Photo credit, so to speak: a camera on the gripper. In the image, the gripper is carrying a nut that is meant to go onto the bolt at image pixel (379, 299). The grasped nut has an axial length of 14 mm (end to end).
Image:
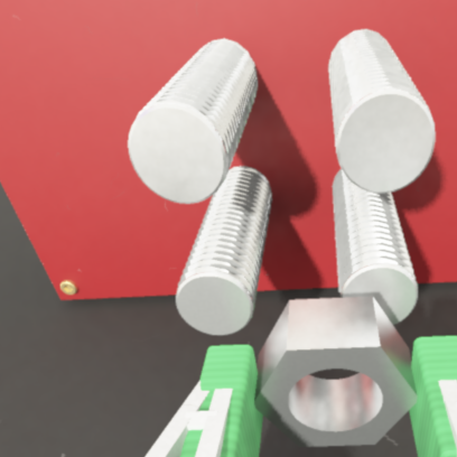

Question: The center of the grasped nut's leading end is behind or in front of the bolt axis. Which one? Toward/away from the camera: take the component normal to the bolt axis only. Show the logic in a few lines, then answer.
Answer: Leading end at (333, 350), bolt at (379, 299)
Gap along the axis ≈ 7.1 mm
Pushed straight on, it lands at (332, 328)
Its miss has a component of 23.2 px away from the viewer
Scale that way ≈ 3.95 px/mm
Offset = 23.2 / 3.95 = 5.9 mm
So: behind

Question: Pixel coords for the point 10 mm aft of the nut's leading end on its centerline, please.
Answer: (334, 387)

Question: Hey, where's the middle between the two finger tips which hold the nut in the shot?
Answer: (334, 375)

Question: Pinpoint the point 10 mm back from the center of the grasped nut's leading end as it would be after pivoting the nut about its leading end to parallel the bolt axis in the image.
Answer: (334, 386)
